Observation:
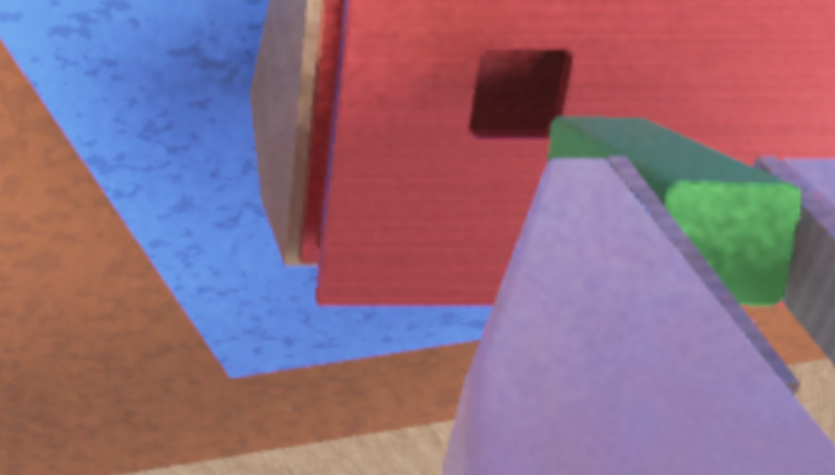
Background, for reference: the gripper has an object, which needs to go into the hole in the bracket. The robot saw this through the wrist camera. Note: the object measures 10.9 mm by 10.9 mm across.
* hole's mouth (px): [521, 94]
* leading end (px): [595, 163]
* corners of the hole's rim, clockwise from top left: [482, 50], [576, 50], [559, 137], [468, 137]
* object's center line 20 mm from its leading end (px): [667, 207]
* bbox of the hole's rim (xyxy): [468, 50, 576, 137]
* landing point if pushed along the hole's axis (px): [528, 101]
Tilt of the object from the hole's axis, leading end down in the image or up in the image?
down
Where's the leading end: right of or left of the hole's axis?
right
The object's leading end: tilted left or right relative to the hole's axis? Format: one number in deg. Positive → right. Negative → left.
6
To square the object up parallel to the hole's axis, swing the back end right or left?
right
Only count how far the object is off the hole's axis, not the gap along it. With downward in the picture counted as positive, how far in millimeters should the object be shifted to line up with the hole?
-0.9 mm
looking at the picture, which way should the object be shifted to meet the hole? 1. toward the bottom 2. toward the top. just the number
2
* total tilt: 12°
